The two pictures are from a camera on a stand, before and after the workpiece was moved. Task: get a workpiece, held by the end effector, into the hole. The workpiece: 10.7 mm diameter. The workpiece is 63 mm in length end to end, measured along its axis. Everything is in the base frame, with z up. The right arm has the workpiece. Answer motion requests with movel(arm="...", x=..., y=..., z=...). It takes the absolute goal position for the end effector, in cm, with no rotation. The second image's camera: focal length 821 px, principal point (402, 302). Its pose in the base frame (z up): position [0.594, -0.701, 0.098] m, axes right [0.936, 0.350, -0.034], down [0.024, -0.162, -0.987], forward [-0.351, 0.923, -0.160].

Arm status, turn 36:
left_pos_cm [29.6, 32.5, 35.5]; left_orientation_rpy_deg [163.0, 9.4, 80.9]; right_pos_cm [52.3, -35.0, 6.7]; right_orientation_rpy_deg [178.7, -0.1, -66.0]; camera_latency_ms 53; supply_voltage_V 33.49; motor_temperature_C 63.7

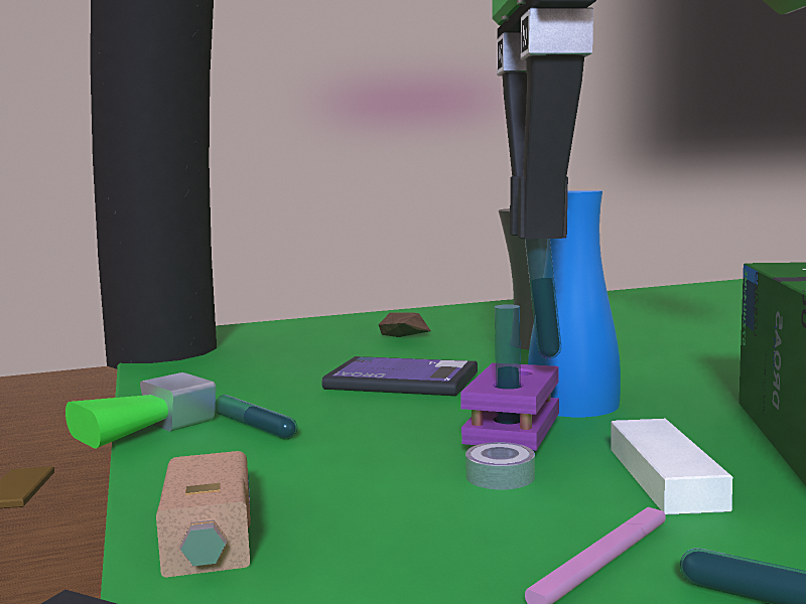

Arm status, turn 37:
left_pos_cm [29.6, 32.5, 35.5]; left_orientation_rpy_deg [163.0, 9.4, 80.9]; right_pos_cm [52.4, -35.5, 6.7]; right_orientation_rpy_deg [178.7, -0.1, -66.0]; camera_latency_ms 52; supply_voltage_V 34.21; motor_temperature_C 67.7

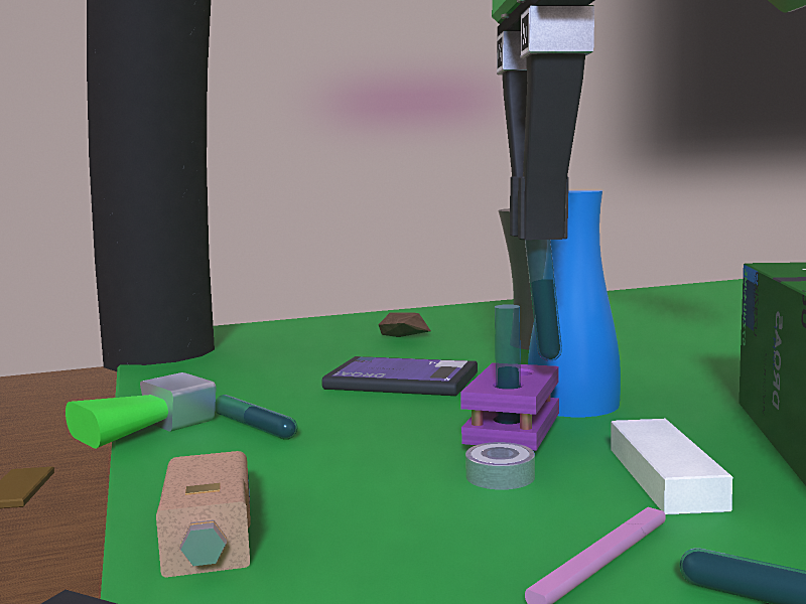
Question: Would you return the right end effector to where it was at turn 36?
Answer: movel(arm="right", x=52.3, y=-35.0, z=6.7)

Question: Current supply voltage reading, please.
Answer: 34.21 V

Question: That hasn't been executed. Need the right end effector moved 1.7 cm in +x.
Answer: movel(arm="right", x=54.1, y=-35.5, z=6.7)
